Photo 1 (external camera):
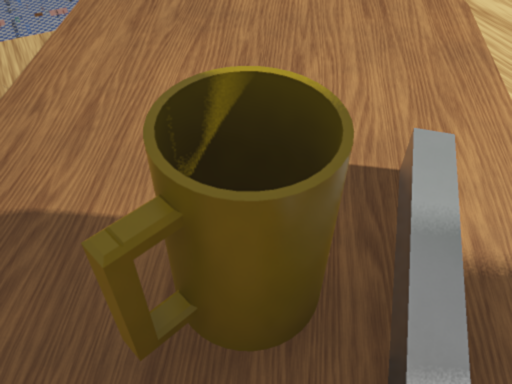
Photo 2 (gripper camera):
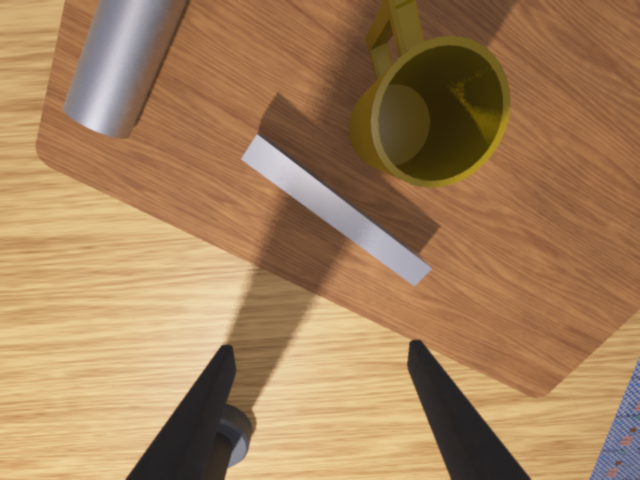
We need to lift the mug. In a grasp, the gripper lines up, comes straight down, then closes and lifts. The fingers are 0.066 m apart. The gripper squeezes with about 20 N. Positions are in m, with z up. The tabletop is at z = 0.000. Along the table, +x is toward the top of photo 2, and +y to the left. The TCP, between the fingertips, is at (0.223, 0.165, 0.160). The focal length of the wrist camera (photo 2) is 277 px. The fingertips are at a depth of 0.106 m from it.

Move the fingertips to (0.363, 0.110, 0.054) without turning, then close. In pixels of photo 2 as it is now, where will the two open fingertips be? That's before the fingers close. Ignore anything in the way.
(357, 25) and (472, 22)

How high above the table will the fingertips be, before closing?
0.054 m

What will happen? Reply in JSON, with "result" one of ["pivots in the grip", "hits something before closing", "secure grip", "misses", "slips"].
{"result": "secure grip"}

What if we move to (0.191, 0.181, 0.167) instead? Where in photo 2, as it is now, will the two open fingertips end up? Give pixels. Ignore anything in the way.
(196, 436) and (364, 432)

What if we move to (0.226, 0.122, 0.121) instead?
(340, 296) and (470, 293)
